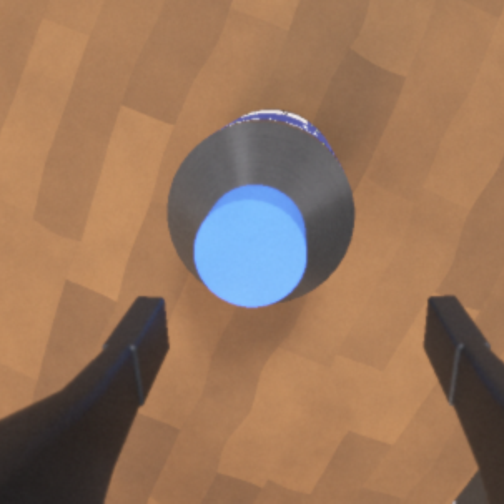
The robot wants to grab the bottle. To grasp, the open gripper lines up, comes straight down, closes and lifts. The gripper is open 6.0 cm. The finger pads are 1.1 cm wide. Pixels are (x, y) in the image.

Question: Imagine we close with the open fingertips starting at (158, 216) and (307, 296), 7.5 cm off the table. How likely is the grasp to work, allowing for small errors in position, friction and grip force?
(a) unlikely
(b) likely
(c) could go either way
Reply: c
